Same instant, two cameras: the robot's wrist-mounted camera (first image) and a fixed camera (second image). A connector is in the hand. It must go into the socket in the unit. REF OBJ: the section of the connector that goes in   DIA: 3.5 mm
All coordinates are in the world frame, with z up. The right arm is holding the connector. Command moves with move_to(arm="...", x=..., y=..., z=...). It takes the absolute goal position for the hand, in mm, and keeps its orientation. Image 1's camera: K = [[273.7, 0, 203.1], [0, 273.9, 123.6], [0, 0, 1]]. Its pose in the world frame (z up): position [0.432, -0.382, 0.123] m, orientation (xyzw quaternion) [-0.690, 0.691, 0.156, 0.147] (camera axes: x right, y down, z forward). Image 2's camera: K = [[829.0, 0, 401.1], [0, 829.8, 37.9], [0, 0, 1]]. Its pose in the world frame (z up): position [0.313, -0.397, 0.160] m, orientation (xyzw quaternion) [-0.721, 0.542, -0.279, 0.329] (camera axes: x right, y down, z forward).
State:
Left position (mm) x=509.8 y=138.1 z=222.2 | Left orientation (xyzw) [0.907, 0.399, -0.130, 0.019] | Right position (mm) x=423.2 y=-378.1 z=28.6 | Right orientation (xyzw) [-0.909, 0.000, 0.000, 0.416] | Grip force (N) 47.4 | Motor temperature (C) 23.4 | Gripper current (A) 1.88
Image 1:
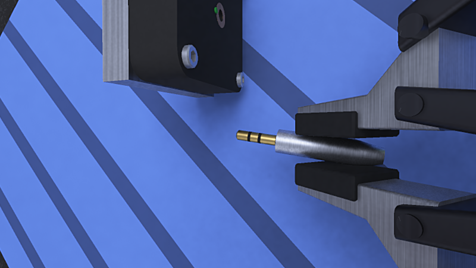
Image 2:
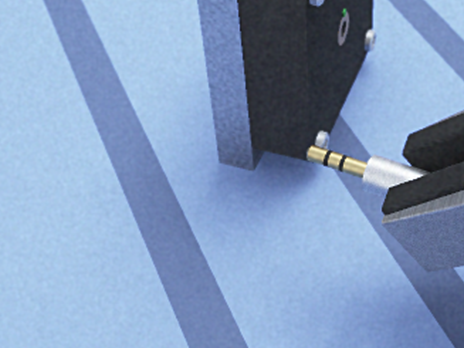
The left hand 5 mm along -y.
move_to(arm="left", x=509.8, y=133.1, z=222.2)

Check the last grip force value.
47.4 N
